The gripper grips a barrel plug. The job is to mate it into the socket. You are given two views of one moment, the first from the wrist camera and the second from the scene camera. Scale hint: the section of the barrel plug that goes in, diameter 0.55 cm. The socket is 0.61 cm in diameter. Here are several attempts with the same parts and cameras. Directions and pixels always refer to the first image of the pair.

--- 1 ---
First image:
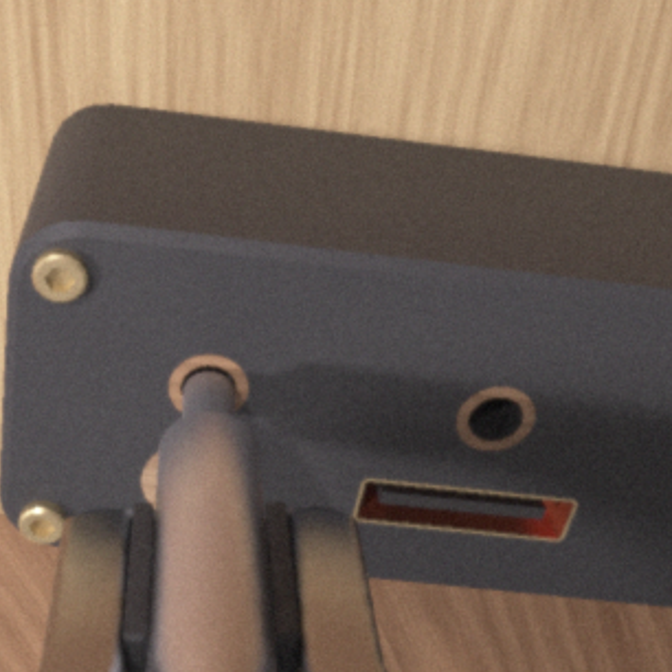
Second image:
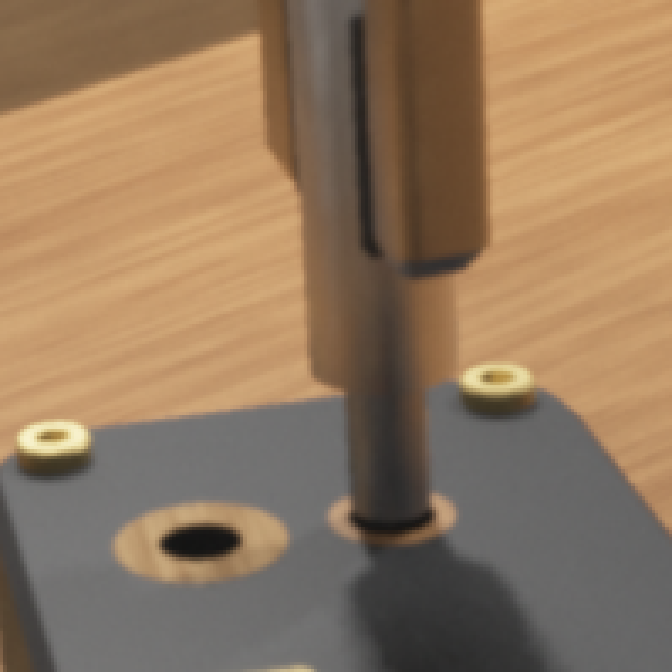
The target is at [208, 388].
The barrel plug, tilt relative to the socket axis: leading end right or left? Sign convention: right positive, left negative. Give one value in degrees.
0
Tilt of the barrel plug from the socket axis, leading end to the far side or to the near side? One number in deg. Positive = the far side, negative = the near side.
0
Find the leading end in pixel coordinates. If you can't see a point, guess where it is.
[208, 389]
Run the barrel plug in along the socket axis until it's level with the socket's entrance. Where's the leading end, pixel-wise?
[208, 388]
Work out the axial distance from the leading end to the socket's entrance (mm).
0.1 mm

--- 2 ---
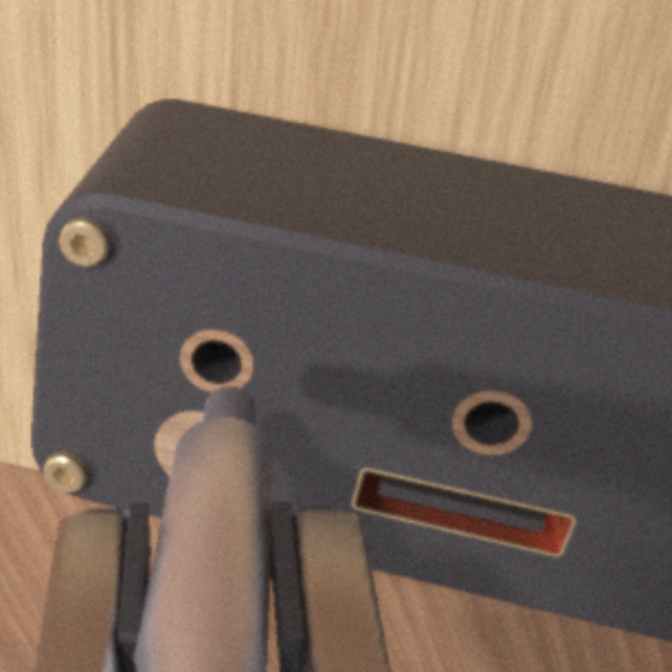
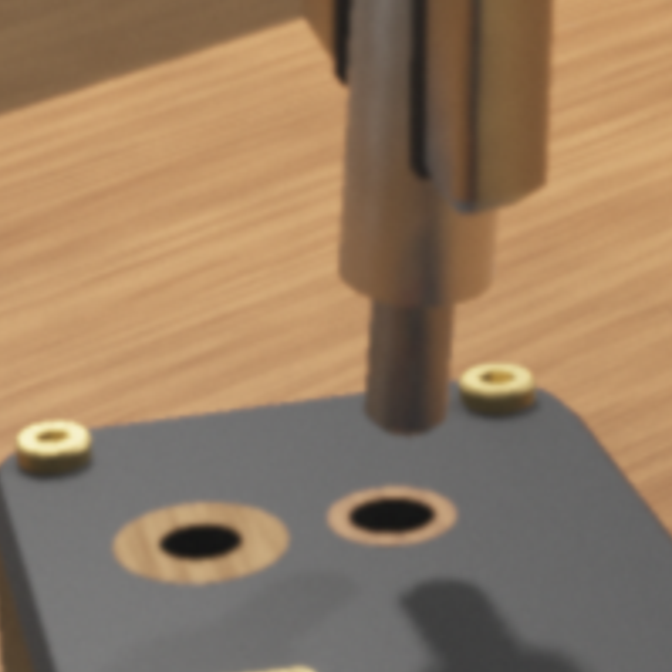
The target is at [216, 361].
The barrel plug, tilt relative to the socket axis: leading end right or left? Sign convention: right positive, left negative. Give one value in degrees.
-5
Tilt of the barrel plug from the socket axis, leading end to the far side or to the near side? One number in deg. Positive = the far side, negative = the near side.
5
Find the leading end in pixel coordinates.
[231, 404]
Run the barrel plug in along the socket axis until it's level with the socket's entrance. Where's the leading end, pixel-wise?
[244, 364]
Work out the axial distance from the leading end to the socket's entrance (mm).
8.3 mm

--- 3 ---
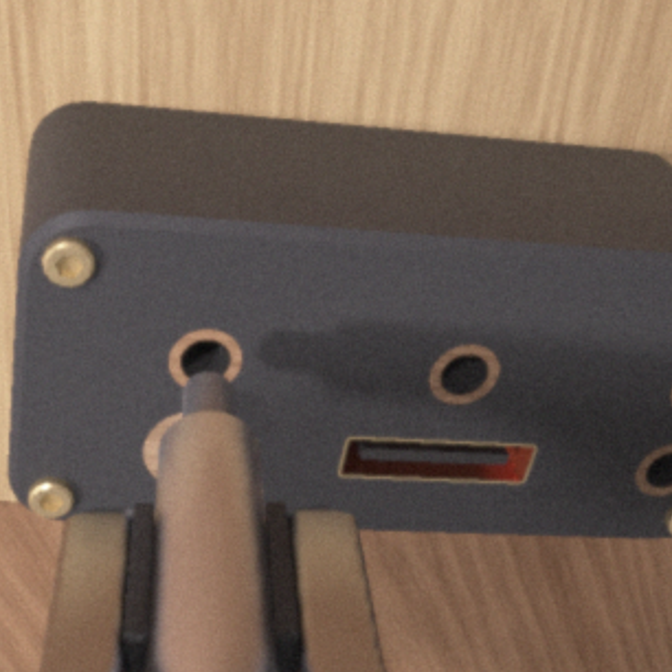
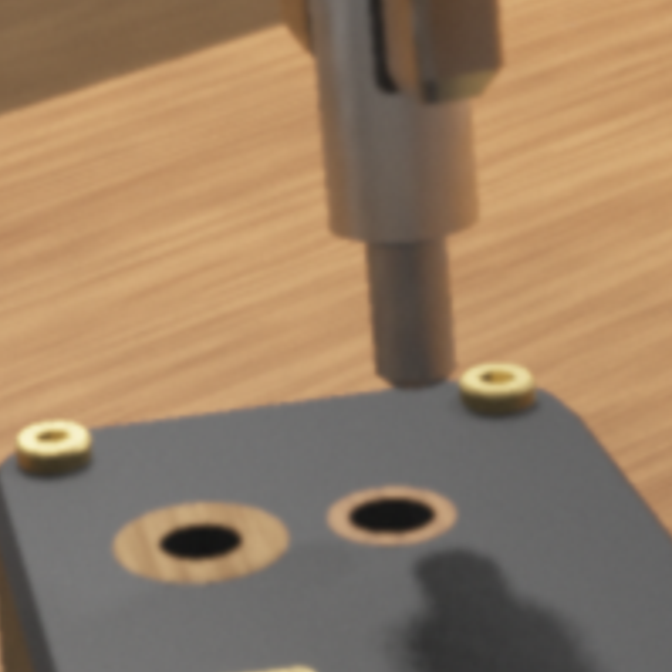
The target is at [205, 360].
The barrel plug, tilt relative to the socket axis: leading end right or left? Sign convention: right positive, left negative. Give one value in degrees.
6
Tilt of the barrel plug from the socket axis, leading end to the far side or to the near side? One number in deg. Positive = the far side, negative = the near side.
1
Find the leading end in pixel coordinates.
[208, 389]
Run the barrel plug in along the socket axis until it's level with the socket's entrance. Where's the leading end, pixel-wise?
[199, 343]
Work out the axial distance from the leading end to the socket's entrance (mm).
9.2 mm

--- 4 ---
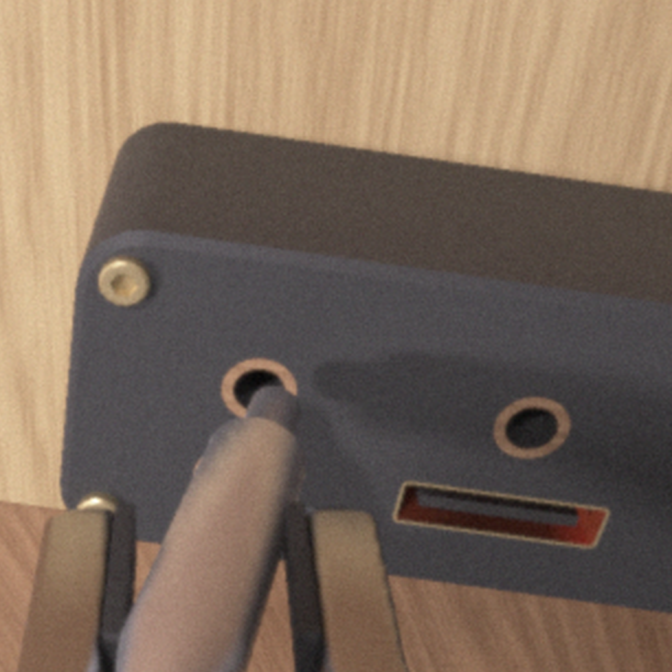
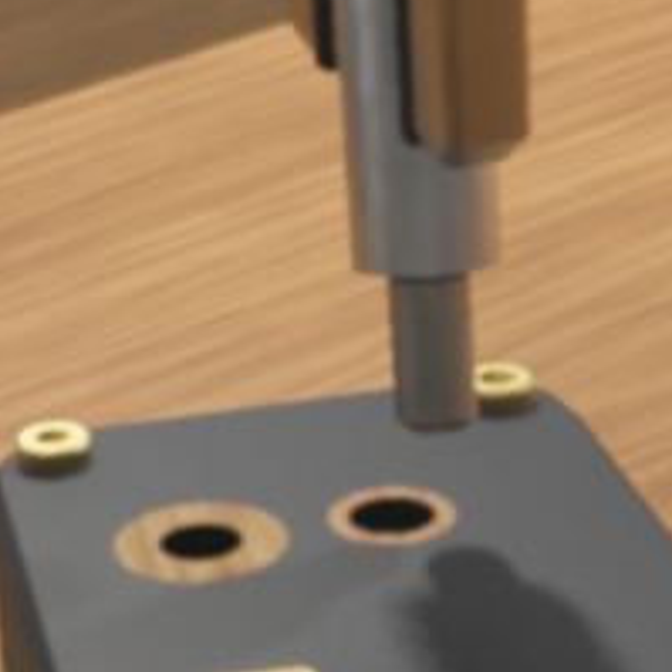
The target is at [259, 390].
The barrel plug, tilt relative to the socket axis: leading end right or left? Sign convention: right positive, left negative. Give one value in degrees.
12
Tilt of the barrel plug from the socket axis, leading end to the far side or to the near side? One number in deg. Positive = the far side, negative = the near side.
4
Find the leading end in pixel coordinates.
[277, 404]
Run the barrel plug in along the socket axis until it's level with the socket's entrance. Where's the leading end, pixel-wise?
[276, 370]
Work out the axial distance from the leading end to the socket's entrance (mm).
6.8 mm

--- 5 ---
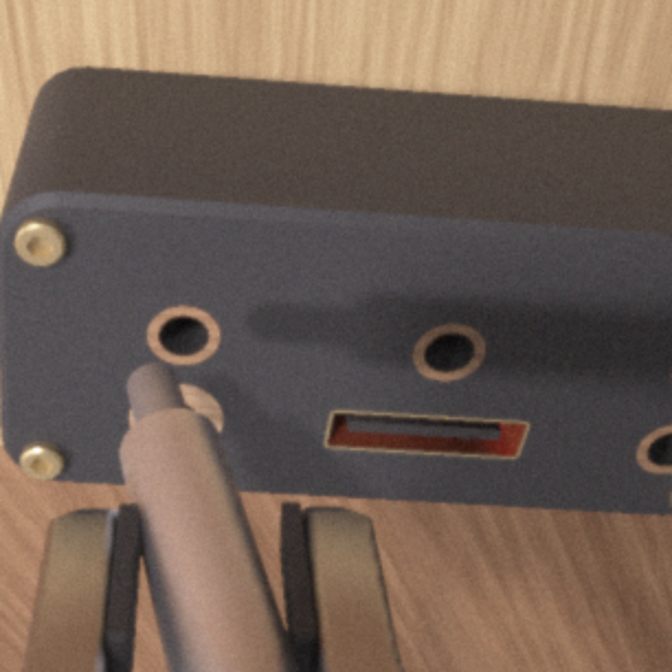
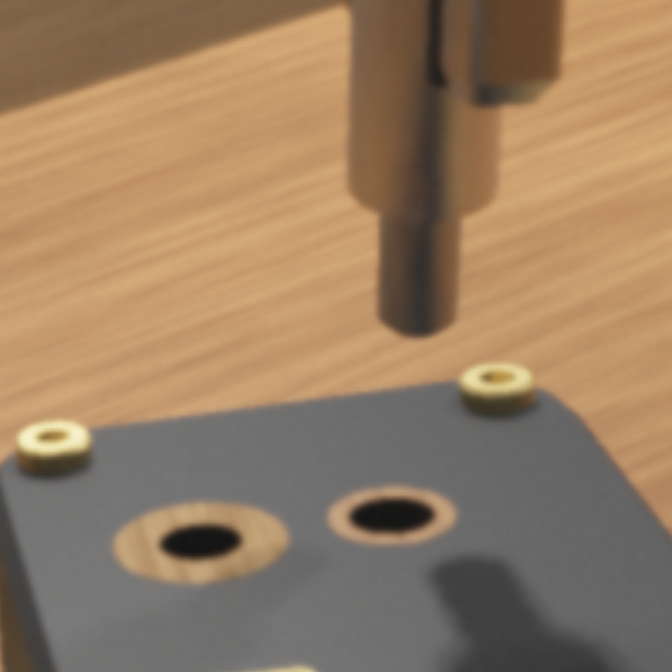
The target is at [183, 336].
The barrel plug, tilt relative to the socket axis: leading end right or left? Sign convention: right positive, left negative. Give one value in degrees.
-12
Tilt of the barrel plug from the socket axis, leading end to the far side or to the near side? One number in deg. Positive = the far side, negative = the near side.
1
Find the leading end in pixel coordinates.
[151, 379]
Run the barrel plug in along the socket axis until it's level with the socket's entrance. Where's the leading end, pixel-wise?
[154, 312]
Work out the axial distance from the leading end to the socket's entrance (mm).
12.3 mm
